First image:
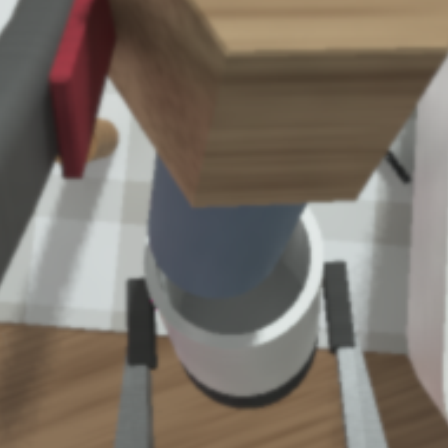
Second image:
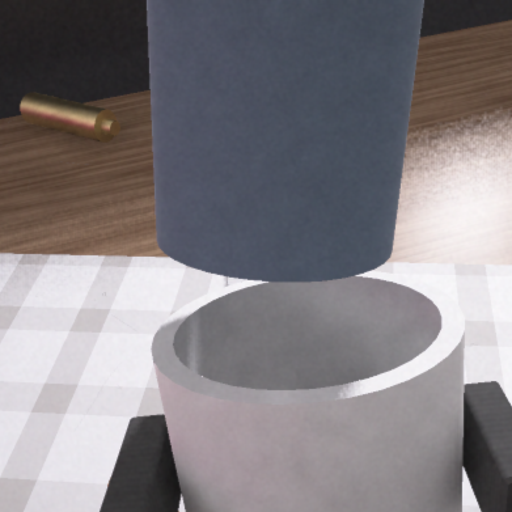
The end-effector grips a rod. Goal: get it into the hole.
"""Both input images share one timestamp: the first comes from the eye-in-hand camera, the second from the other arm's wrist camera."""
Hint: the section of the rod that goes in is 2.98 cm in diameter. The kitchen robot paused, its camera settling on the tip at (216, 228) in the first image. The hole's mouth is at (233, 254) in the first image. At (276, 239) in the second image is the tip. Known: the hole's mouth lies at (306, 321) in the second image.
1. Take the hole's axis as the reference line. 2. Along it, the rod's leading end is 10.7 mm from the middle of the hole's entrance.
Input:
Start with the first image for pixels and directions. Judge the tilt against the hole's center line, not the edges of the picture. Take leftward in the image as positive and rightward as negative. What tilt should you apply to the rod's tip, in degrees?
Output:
-8°

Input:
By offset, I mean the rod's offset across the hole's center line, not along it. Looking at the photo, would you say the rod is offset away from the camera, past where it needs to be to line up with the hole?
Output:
Yes

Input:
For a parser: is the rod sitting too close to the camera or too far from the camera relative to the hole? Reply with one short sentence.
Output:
It is too far from the camera.

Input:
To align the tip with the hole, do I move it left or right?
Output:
Right

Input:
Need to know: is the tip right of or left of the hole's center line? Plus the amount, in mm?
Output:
Left, 2.5 mm

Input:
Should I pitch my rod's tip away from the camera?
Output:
No.

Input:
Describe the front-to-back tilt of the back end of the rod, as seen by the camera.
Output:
Leaning toward the camera
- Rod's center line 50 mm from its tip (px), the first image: (241, 146)
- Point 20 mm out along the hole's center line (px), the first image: (228, 227)
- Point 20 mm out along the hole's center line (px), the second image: (291, 167)
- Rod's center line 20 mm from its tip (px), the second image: (283, 72)
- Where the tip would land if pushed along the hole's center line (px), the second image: (284, 314)
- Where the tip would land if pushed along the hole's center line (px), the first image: (219, 242)

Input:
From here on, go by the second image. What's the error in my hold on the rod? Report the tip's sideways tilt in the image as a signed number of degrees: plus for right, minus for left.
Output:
-9°

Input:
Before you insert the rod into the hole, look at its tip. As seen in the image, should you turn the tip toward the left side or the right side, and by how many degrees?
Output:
The right side, 9 degrees
